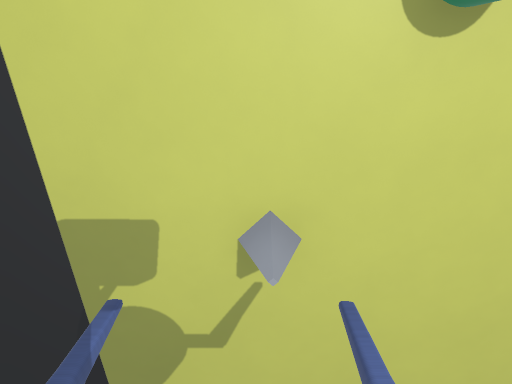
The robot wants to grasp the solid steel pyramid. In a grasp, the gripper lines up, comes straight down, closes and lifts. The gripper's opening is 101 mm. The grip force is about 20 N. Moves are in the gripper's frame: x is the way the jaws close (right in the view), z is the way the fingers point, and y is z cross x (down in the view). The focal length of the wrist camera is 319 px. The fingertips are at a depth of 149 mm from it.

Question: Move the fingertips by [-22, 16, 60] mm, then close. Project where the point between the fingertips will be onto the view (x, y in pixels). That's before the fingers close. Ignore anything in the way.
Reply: [204, 256]

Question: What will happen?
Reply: A finger hits the solid steel pyramid on the way in.

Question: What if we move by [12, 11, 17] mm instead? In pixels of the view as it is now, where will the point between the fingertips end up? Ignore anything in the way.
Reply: [256, 296]

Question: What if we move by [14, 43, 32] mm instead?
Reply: [258, 320]

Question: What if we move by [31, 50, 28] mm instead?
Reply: [285, 335]
